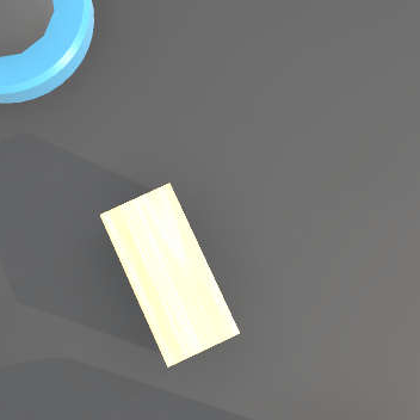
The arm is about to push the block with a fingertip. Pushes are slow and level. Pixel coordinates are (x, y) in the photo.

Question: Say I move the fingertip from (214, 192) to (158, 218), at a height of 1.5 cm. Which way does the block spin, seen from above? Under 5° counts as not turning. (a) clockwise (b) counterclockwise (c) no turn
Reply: b
